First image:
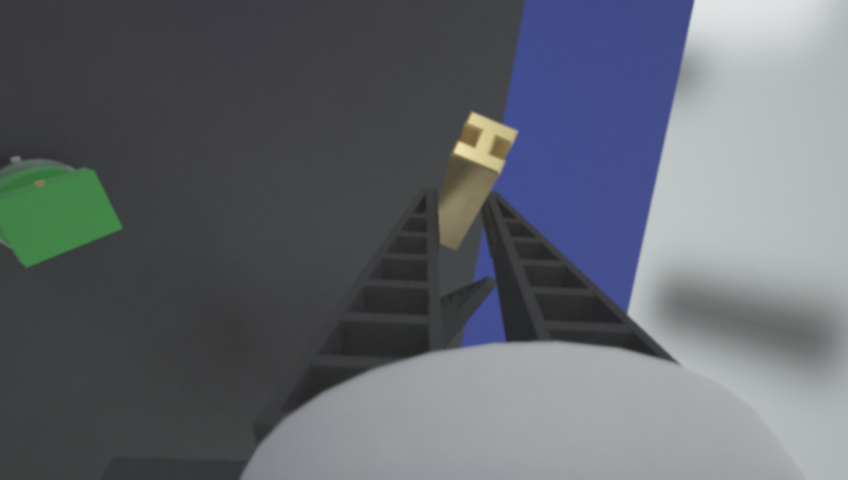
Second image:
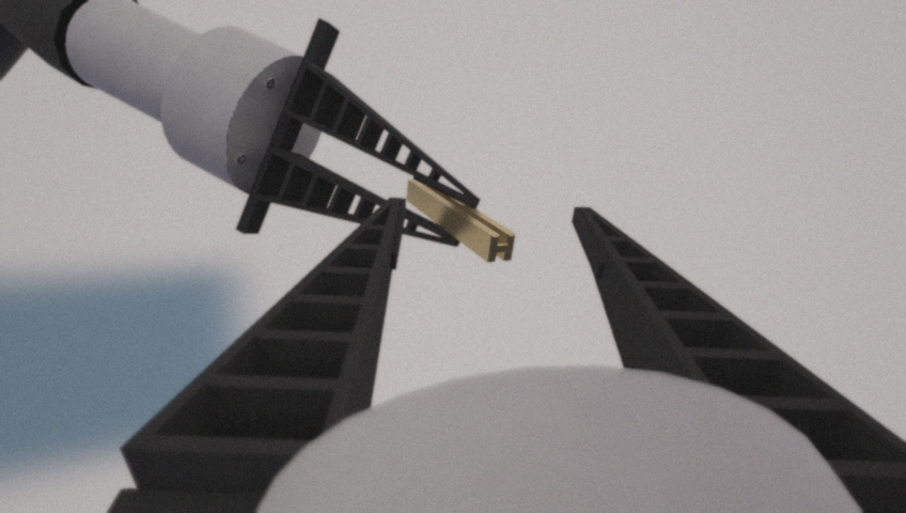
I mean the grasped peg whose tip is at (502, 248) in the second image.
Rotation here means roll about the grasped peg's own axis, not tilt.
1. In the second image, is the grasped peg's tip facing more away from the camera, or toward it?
Toward

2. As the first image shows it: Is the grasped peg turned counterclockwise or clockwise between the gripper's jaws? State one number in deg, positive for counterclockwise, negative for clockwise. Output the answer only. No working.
-21
